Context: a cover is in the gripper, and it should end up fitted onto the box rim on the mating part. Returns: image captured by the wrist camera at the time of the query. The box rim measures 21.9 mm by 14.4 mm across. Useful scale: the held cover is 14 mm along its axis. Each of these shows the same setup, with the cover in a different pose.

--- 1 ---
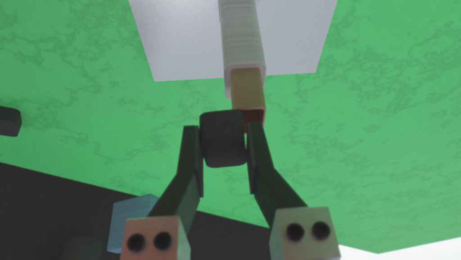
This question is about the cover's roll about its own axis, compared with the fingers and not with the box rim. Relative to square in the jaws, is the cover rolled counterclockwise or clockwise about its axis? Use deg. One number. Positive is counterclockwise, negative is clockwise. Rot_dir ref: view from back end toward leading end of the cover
4
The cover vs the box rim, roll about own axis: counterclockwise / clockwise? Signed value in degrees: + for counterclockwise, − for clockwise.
4
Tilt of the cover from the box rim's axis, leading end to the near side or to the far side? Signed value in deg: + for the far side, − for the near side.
0
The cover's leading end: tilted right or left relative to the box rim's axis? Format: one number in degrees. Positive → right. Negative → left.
0
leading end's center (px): (222, 127)

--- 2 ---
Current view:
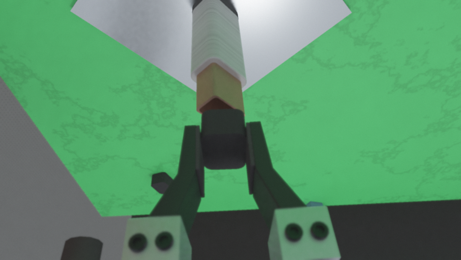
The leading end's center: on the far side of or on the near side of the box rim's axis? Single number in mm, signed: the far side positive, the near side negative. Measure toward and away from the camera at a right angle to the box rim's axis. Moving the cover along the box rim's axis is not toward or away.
-2.2
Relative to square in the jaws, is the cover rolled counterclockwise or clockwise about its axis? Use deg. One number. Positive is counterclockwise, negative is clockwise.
0
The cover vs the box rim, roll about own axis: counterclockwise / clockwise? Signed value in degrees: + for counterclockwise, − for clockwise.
-43
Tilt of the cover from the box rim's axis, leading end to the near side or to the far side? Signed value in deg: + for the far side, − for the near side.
1
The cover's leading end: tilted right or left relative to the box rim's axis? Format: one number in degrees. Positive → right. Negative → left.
2
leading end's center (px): (223, 128)

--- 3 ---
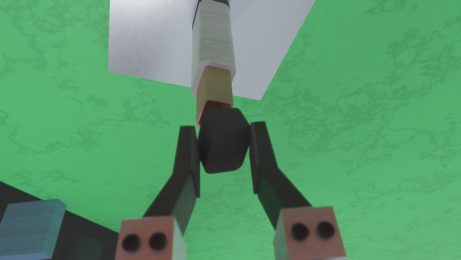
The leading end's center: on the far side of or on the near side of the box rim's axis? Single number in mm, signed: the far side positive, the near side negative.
-4.6
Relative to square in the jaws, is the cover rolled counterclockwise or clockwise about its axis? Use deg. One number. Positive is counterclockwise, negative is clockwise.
-15
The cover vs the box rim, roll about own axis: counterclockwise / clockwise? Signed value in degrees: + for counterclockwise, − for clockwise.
3
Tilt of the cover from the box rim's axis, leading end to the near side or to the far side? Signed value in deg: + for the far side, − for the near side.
8
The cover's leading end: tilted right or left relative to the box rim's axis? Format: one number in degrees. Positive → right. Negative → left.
-18
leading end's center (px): (217, 131)

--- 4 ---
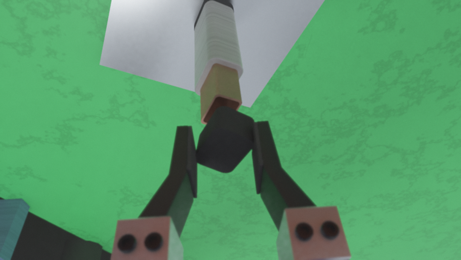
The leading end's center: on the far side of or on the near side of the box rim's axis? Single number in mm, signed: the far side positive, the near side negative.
-2.8
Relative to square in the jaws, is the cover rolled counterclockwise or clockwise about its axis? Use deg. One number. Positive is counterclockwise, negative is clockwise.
-29
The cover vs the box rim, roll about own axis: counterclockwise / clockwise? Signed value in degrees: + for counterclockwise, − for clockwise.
-2
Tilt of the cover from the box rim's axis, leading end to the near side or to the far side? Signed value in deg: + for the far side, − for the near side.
5
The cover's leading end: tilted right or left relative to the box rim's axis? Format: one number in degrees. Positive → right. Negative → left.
9
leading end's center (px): (226, 129)

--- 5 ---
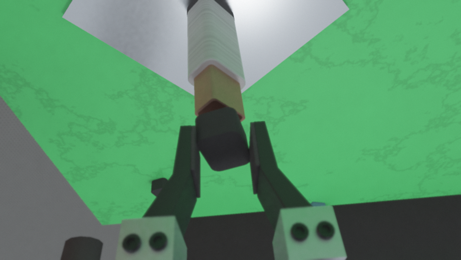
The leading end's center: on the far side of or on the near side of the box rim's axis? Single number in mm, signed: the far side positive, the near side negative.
0.5
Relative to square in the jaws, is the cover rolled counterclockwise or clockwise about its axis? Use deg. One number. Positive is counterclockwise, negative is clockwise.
15
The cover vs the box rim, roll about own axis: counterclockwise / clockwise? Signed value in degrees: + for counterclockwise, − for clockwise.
-29
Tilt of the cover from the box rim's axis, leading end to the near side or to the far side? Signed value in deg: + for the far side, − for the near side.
0
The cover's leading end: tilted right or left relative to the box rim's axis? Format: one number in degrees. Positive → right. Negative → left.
-2
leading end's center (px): (221, 128)

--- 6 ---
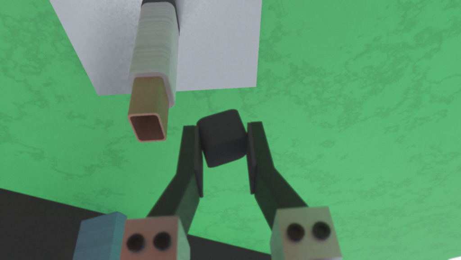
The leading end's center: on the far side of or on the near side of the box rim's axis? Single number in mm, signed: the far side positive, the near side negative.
-9.9
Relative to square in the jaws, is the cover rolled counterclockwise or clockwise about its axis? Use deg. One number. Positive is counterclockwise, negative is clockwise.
-2
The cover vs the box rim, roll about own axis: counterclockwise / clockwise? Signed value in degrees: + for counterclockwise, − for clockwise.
0
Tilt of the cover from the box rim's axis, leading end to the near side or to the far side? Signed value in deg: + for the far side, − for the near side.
-10
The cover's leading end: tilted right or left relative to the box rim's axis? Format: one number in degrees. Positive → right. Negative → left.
-17
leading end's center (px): (217, 126)

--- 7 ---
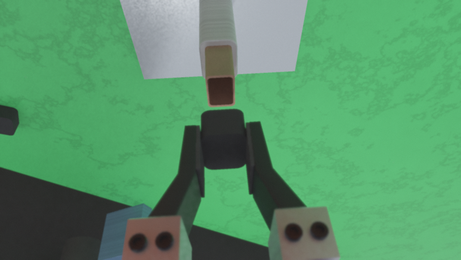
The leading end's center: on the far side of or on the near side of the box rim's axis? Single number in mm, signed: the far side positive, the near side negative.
0.0
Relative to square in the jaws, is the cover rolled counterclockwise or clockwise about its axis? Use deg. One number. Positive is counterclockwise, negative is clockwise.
0
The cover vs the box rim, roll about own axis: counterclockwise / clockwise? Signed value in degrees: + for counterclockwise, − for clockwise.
0
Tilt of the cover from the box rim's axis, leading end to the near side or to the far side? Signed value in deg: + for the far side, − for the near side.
0
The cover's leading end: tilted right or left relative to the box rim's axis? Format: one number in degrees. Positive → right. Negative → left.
0
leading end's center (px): (223, 128)
